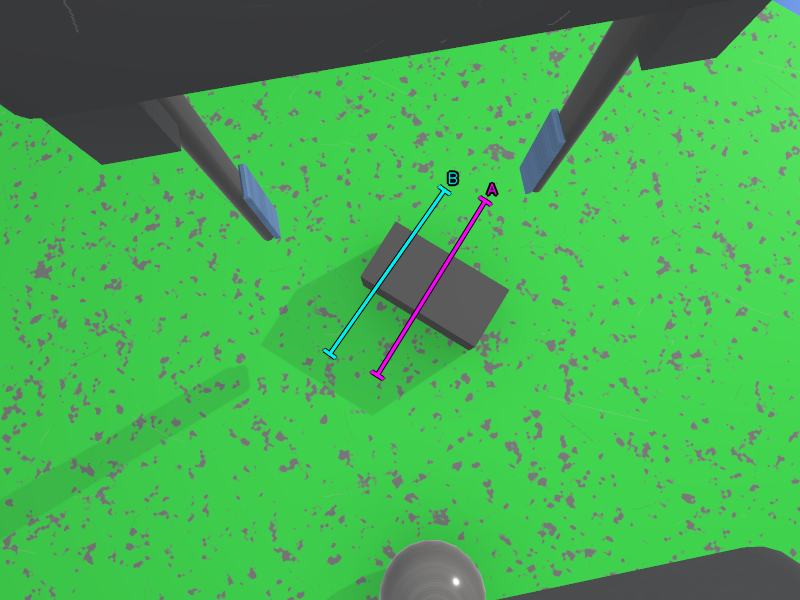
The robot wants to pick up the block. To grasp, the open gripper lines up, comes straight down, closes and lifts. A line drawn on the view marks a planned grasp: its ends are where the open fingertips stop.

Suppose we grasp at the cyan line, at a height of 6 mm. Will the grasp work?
Yes
